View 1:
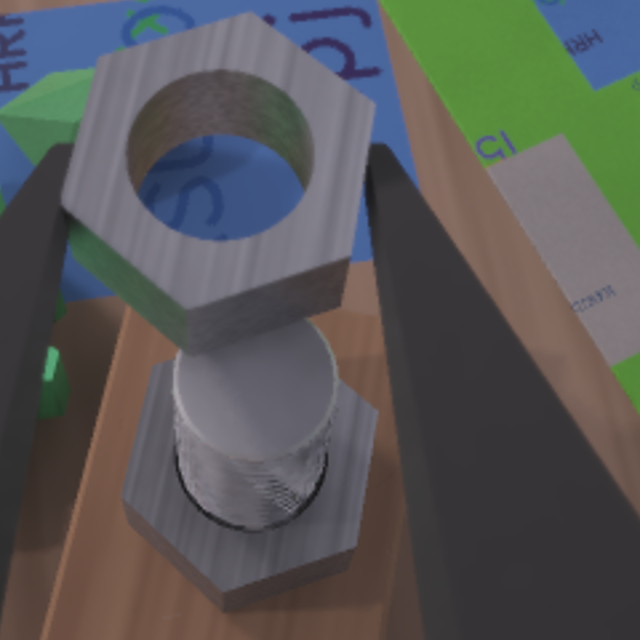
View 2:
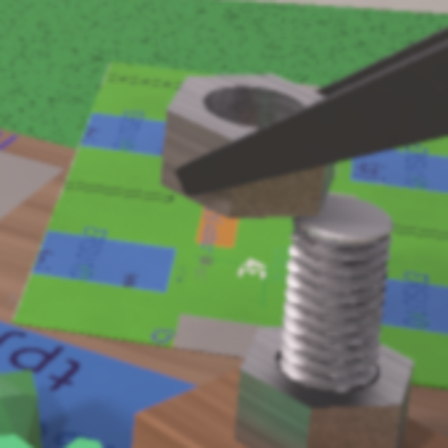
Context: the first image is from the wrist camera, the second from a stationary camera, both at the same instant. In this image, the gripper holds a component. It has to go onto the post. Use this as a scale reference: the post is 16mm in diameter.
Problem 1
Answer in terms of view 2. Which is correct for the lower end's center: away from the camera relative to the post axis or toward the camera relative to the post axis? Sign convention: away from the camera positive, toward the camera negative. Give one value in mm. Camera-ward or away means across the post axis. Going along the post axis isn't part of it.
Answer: 4.2

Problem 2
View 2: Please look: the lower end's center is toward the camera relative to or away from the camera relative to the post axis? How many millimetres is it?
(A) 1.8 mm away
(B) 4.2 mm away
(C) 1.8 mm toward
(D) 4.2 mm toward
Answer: B

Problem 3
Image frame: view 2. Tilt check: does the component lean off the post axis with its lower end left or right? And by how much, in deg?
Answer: left, 1°

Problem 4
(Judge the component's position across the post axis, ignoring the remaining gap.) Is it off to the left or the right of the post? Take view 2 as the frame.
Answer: left

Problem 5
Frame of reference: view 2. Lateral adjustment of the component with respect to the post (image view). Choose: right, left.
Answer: Right
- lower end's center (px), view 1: [221, 212]
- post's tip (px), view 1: [255, 376]
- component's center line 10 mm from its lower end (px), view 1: [220, 169]
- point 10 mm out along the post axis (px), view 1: [257, 341]
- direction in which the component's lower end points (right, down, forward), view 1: [-0.01, 0.47, 0.88]
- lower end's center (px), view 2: [247, 182]
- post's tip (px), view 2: [343, 215]
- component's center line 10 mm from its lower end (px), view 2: [253, 127]
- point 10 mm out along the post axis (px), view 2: [349, 158]
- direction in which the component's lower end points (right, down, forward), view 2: [-0.03, 0.95, 0.32]
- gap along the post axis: 1.7 mm
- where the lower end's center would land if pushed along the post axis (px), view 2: [246, 191]
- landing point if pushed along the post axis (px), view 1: [221, 219]
